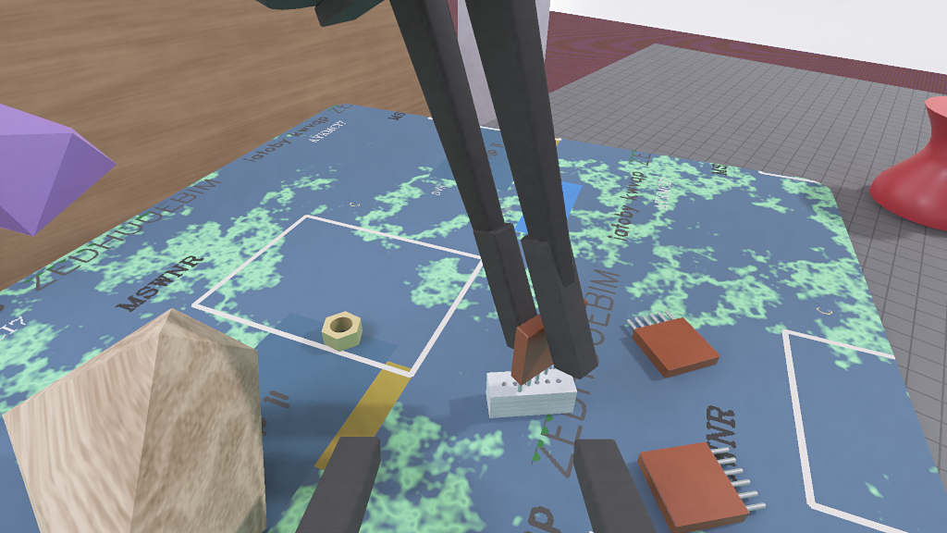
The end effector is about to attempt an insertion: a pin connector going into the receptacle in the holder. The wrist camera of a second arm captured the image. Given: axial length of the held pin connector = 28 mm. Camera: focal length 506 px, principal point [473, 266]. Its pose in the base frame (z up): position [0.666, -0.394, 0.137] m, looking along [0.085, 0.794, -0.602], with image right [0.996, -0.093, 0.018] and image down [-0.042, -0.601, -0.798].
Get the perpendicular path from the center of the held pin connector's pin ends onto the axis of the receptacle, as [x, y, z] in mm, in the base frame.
[-1.6, 4.2, 0.0]
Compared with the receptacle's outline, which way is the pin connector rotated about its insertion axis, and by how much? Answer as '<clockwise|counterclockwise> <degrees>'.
counterclockwise 32
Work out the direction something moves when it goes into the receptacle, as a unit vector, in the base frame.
[0.00, 0.00, -1.00]
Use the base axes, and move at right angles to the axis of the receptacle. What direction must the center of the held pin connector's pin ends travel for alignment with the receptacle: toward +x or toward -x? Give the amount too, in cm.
-x, 0.2 cm
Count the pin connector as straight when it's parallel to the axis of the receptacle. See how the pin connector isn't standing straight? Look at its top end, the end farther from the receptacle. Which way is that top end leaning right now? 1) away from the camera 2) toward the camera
2
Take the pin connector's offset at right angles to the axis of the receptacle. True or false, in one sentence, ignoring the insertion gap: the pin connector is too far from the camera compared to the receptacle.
False, it is not too far from the camera.
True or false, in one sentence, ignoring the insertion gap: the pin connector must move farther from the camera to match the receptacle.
True, it must move farther from the camera.
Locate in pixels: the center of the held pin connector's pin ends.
[541, 375]
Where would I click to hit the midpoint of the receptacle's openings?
[531, 382]
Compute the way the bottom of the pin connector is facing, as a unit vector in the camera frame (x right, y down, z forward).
[-0.02, 0.74, 0.67]
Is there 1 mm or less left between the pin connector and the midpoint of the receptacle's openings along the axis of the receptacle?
No
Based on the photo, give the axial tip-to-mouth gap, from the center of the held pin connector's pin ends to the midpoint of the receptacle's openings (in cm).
0.8 cm
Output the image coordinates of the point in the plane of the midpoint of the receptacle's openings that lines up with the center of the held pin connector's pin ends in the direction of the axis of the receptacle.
[538, 392]
